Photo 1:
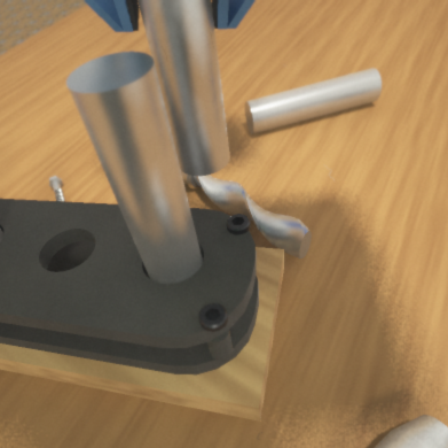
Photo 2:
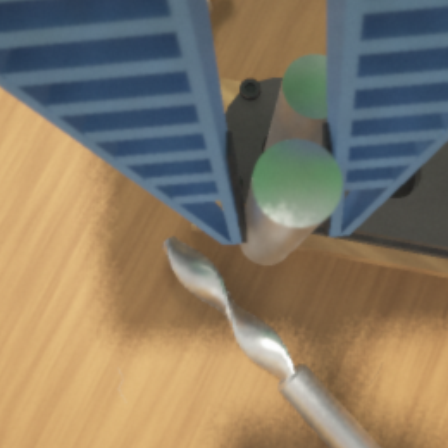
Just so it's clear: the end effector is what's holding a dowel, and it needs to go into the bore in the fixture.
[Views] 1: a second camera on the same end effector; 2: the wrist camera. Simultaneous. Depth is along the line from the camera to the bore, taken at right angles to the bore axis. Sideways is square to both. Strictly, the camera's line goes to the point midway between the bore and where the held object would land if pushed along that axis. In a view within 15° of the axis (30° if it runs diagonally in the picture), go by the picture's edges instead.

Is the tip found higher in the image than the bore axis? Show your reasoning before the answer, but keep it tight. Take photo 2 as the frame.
Tip at [266, 238], bore at [394, 171]
Gap along the axis ≈ 8.7 mm
Pushed straight in, it lands at [263, 243]
Its miss has a component of 73.7 px down in the image
Scale that way ≈ 3.89 px/mm
Offset = 73.7 / 3.89 = 18.9 mm
Answer: No
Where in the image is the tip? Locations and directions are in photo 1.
[203, 159]
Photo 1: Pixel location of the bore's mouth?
[67, 249]
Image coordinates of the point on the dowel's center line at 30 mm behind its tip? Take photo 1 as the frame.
[177, 17]
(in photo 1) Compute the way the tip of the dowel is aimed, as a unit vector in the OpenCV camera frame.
[0.15, 0.62, 0.77]
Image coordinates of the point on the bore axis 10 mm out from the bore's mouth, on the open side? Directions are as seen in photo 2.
[407, 160]
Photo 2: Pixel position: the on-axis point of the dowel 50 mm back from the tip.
[294, 187]
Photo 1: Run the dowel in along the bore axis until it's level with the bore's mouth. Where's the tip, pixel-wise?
[209, 188]
